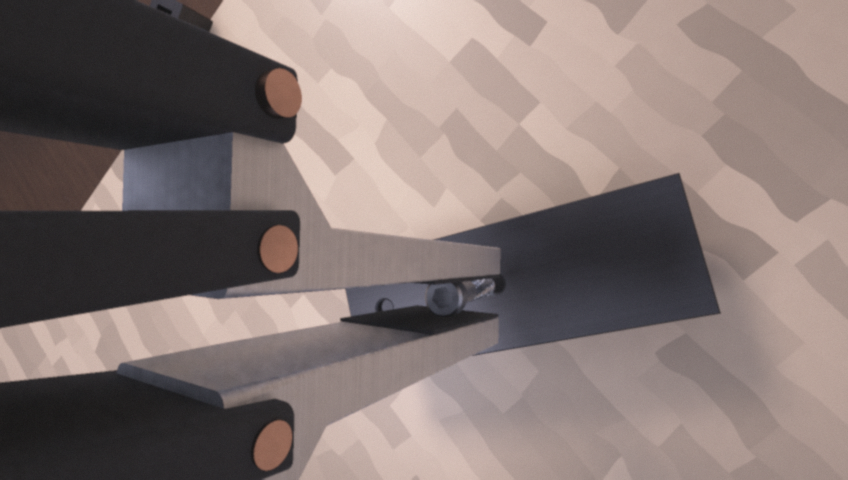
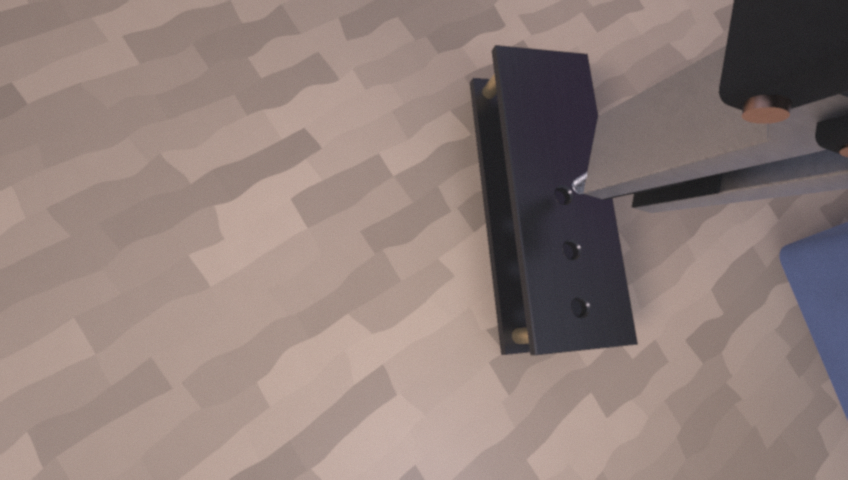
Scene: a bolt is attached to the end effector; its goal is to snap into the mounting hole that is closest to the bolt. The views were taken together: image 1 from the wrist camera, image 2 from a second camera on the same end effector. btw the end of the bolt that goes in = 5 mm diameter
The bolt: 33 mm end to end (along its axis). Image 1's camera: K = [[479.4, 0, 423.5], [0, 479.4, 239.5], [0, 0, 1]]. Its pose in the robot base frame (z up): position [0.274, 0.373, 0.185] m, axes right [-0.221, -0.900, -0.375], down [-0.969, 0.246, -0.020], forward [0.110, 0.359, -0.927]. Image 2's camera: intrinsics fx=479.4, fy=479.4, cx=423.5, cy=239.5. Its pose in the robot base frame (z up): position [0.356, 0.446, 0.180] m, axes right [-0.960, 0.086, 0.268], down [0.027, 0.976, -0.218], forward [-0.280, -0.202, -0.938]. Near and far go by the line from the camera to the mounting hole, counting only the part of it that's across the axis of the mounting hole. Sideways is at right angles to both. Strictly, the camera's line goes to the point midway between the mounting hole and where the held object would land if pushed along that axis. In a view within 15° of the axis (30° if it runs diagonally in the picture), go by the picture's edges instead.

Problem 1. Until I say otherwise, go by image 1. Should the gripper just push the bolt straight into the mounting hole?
Yes. It's lined up and straight, so slide it straight in.
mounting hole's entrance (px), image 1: [494, 284]
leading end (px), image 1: [485, 285]
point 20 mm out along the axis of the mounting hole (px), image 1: [474, 289]
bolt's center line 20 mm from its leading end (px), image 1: [462, 292]
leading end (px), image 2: [579, 186]
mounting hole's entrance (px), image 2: [563, 195]
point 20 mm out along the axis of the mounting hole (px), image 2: [603, 172]
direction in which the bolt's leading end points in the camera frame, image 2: [-0.27, 0.22, 0.94]
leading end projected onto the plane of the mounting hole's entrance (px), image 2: [563, 195]
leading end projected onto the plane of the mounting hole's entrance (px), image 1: [493, 283]
